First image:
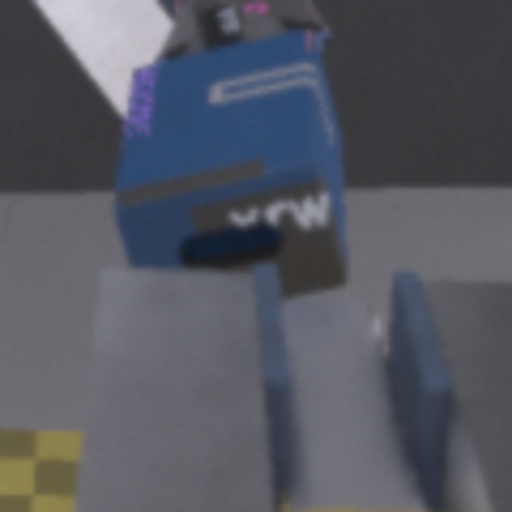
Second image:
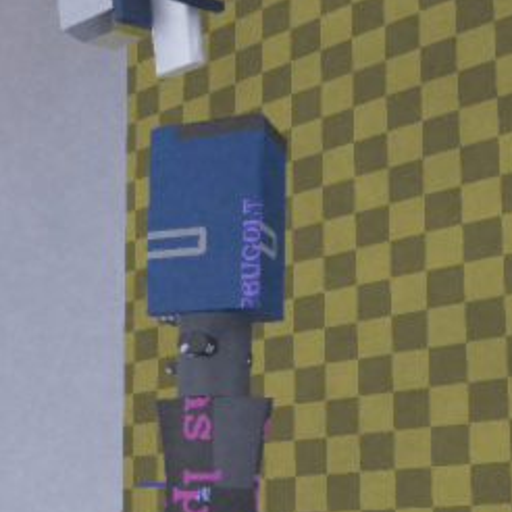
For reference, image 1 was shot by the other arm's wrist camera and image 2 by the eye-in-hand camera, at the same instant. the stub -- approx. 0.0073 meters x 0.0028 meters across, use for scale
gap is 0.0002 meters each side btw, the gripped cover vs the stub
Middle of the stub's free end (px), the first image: (323, 320)
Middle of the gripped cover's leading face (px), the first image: (230, 247)
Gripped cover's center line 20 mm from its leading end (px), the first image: (236, 124)
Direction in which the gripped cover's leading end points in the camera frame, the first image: [-0.06, 0.43, -0.90]
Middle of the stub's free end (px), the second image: (181, 70)
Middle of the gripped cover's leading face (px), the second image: (219, 133)
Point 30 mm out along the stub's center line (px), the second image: (207, 299)
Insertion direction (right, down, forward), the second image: [-0.12, -0.99, -0.05]
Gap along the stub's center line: 9.9 mm
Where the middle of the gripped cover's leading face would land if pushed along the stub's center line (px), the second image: (210, 54)
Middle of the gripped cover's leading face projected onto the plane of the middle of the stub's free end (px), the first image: (233, 294)

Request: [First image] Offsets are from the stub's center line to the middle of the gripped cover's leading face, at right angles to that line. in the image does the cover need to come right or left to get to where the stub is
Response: right

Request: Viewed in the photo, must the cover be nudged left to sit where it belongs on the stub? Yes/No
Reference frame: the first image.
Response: No

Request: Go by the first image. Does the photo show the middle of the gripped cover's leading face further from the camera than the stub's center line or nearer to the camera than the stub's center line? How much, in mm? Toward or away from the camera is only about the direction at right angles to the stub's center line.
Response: 2.5 mm nearer

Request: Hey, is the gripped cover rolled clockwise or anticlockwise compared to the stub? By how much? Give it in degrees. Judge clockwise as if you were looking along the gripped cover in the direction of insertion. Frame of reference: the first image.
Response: 17° clockwise

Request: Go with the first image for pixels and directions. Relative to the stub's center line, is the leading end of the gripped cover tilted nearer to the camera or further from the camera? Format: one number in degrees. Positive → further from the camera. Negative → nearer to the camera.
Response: 10

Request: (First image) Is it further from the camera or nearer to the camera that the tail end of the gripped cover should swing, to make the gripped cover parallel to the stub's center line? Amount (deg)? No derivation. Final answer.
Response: 10° further
